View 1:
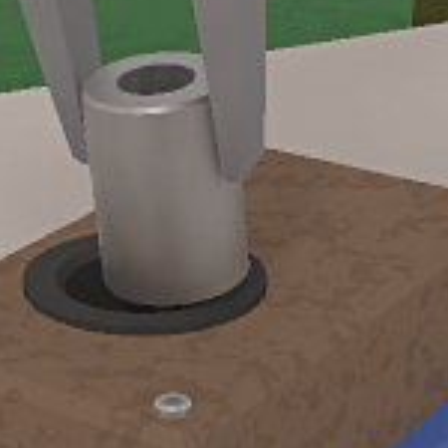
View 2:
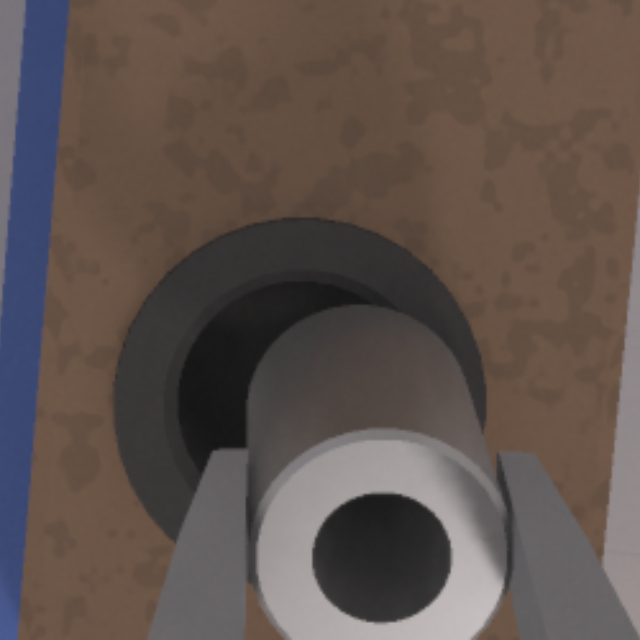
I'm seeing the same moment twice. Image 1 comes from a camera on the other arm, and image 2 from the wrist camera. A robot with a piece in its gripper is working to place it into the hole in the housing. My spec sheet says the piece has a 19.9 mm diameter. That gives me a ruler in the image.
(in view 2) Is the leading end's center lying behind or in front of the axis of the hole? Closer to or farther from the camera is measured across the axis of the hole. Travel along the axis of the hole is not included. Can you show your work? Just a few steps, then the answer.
View 2: leading end at (358, 411), hole at (300, 405)
View 1: leading end at (176, 270), hole at (144, 275)
Let g be the gap along the axis, d the offset away from view 2's camera, and s the offset to the right in view 2
s ≈ 4.7 mm
In view 2 it looks 1.9 mm out along the axis: 0.29 g + 0.96 d - 0.05 s = 1.9
In view 1 it looks 0.7 mm out along the axis: 0.92 g - 0.39 d - 0.08 s = 0.7
Solving: g = 1.9 mm, d = 1.7 mm
=> behind
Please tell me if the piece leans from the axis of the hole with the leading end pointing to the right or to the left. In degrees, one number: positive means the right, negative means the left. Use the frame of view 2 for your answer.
5
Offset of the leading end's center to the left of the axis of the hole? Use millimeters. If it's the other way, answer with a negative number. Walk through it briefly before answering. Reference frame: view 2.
Leading end at (358, 411), hole at (300, 405)
Gap along the axis ≈ 1.9 mm
Pushed straight in, it lands at (355, 405)
Its miss has a component of 52.1 px to the right
Scale that way ≈ 11.06 px/mm
Offset = 52.1 / 11.06 = 4.7 mm
=> -4.7
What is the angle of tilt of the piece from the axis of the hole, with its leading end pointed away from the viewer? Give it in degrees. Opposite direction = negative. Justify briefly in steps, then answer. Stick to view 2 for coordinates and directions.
Leading end at (358, 411)
20 mm back along its center line: (374, 510)
If it were straight, that would be at (387, 483)
The difference has a component of 21.6 px away from the viewer
At about 12.4 px/mm, that's 21.6 / 12.4 = 1.7 mm
Its tail end leans asin(1.7 / 20) = 5° that way, so its leading end points toward the viewer
=> -5
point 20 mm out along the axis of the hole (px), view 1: (144, 138)
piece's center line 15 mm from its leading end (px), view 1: (165, 170)
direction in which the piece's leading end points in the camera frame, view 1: [0.12, 0.87, 0.48]
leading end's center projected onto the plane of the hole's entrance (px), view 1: (176, 282)
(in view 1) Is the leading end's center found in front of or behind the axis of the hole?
in front
